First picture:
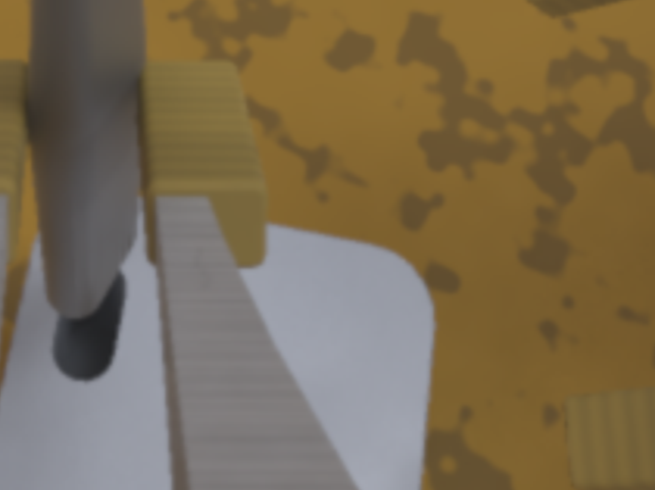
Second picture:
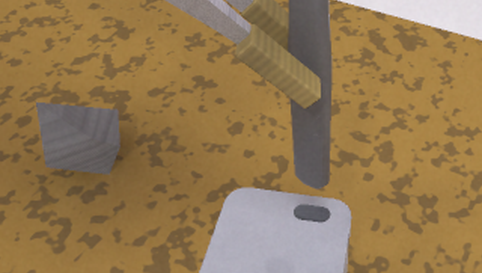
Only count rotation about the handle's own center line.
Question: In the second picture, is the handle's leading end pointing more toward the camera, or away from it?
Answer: Away

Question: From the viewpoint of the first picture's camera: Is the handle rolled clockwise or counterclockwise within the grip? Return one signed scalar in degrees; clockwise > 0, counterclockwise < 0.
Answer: +30

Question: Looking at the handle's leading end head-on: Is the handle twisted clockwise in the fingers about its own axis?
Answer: No
